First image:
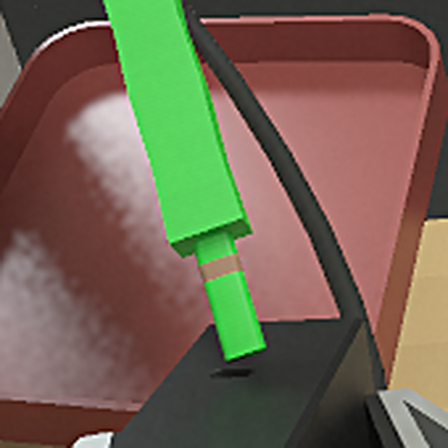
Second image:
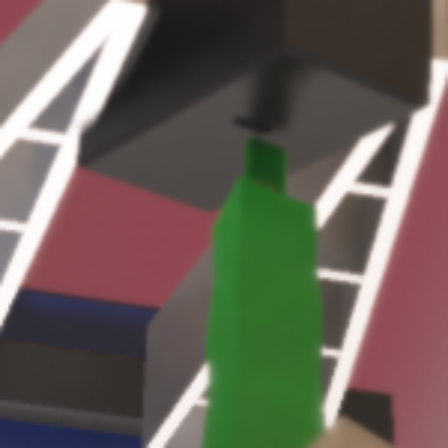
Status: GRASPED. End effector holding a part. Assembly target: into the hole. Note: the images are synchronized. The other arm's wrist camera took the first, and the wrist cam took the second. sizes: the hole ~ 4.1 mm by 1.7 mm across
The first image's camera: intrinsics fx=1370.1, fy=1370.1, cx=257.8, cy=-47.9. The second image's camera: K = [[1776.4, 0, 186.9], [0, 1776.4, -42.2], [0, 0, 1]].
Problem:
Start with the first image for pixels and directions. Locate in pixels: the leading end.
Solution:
(246,355)

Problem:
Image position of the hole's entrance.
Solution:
(231,373)

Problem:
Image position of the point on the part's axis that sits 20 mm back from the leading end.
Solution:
(186,150)

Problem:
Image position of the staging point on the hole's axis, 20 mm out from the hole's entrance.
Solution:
(196,153)

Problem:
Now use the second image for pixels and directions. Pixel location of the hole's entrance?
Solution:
(252,125)

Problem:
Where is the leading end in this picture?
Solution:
(265,147)

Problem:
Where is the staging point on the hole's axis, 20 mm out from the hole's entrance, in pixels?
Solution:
(238,345)

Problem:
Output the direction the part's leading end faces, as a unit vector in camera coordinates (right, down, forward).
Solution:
[0.04, -0.42, 0.90]

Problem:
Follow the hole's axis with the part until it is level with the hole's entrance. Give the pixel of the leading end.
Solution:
(266,131)

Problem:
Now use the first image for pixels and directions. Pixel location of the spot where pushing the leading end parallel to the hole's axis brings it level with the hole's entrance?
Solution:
(248,372)

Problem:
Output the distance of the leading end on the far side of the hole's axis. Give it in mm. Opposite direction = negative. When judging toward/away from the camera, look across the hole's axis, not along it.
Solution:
-0.6

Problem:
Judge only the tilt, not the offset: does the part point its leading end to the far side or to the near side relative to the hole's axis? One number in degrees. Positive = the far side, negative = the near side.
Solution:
-33

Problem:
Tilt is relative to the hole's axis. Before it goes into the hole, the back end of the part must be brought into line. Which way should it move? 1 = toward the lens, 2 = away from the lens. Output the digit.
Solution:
1

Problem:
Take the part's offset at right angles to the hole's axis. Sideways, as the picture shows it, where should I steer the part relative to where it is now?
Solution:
Further left

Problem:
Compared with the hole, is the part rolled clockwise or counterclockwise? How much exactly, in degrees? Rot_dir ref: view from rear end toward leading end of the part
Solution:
Hard to tell from this view: probably between 4 degrees counterclockwise and 34 degrees counterclockwise. I'd look again from closer, or from another side.
